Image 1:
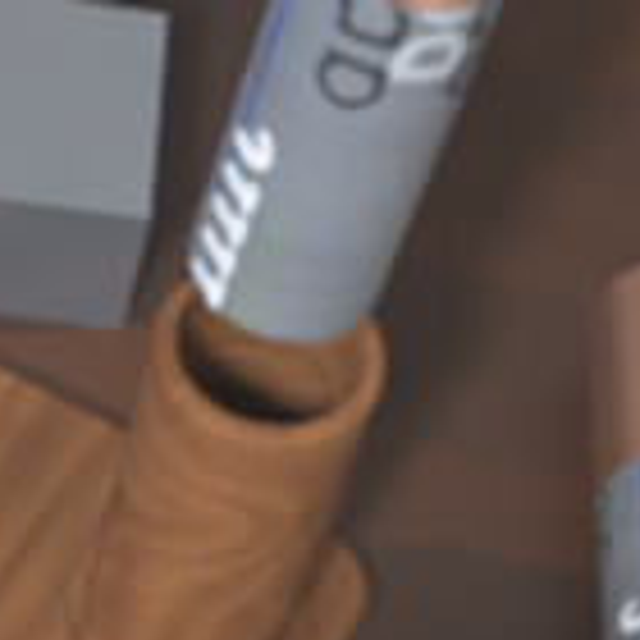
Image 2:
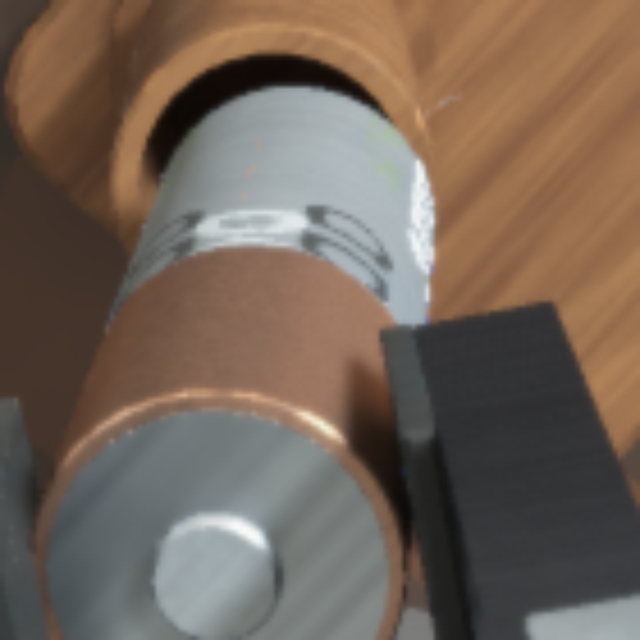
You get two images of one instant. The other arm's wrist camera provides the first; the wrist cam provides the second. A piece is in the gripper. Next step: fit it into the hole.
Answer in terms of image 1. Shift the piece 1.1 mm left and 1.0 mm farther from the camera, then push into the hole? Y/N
No. That move goes the wrong way. Tilt the piece's rear end 2° left and 3° closer to the camera, pivoting on its tip. Move the piece 1.1 mm right and 1.0 mm farther from the camera. Then push it straight in.

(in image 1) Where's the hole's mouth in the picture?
(270, 348)

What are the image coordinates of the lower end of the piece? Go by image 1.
(283, 268)

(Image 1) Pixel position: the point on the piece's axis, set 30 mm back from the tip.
(379, 14)

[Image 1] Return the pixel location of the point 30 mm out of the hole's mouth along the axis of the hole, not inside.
(343, 122)

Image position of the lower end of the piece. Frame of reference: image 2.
(295, 221)

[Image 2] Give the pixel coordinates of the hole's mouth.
(273, 186)

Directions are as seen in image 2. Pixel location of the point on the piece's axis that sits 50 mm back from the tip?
(239, 470)

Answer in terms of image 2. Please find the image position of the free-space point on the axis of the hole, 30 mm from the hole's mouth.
(274, 294)

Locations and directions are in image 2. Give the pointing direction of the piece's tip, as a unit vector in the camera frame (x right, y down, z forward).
[0.09, -0.31, 0.95]

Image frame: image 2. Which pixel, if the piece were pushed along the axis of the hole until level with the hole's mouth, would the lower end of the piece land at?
(293, 181)

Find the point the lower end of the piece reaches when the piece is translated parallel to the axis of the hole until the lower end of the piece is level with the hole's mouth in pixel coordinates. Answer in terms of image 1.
(257, 352)
